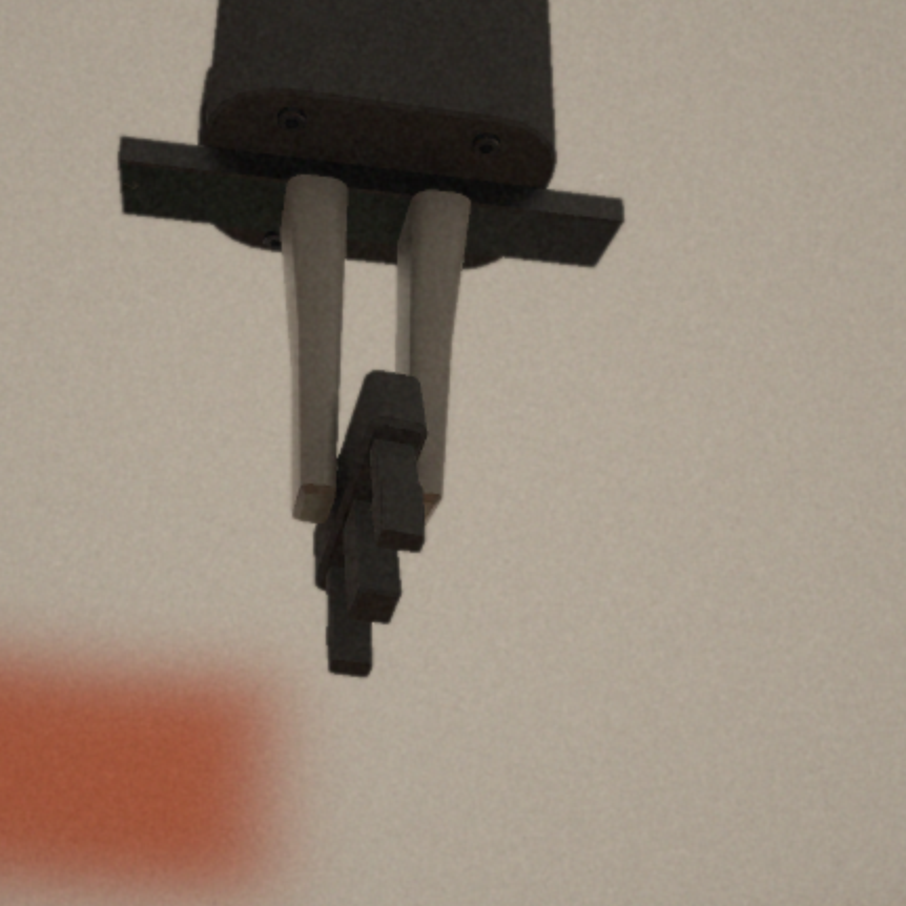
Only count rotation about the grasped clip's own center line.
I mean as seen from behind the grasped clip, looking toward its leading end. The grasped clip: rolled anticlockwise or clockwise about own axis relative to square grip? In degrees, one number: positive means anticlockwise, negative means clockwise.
6.9
